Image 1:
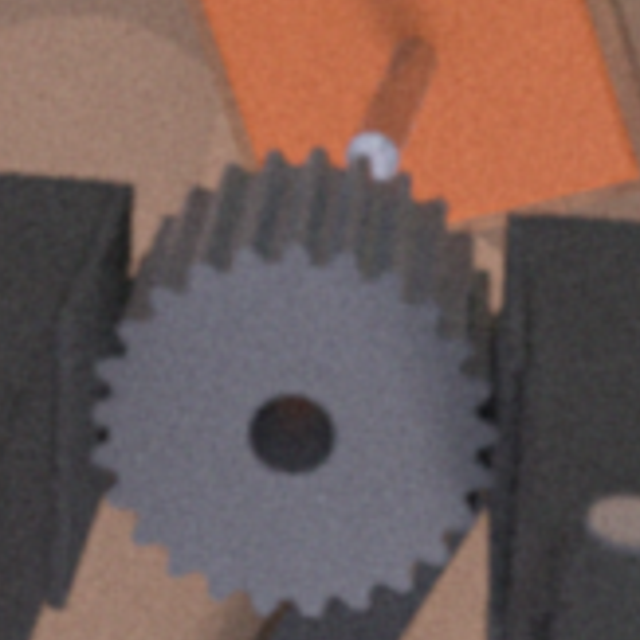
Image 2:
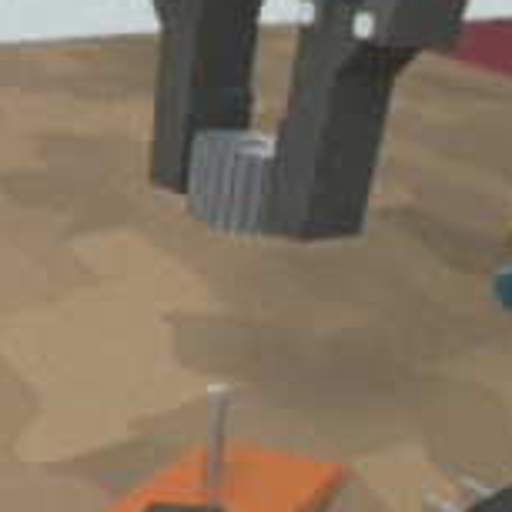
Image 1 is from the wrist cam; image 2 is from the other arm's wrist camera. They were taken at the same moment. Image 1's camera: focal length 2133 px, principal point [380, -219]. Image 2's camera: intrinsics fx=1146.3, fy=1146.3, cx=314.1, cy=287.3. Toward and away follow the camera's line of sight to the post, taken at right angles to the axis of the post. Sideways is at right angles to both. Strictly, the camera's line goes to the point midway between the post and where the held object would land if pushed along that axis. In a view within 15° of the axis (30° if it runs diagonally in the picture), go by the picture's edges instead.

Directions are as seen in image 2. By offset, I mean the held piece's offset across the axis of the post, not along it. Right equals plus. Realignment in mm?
-4.2 mm
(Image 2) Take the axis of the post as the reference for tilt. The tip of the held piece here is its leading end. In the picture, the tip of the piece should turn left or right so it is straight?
right
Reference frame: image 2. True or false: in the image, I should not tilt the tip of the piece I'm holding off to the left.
True
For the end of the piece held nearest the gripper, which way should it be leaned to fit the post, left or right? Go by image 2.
left
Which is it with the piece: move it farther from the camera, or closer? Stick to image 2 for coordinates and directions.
Move it closer to the camera, 1.2 mm.
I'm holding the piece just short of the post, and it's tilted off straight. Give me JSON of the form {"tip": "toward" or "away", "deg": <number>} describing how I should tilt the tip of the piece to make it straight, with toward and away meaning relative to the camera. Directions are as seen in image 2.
{"tip": "toward", "deg": 4}
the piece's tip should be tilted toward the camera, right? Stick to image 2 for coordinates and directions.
yes
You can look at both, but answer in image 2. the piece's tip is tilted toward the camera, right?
no
